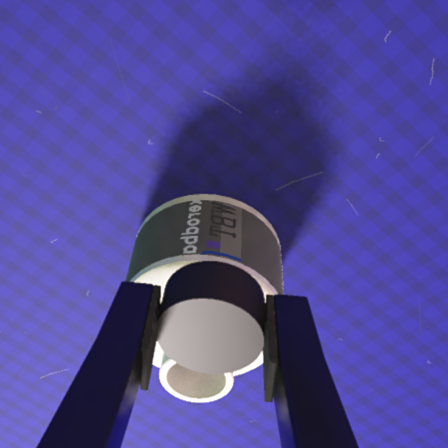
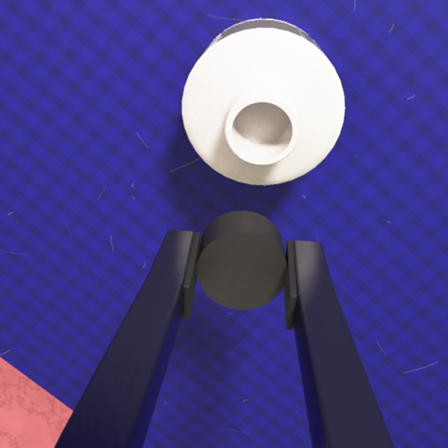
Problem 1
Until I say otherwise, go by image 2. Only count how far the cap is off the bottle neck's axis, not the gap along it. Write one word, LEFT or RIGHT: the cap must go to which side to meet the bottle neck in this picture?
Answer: RIGHT
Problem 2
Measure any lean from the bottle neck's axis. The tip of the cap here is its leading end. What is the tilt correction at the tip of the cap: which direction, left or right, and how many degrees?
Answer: Right, 2°
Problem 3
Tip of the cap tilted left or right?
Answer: Left
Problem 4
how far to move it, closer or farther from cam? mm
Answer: closer, 41.2 mm
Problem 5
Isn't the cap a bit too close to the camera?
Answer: No
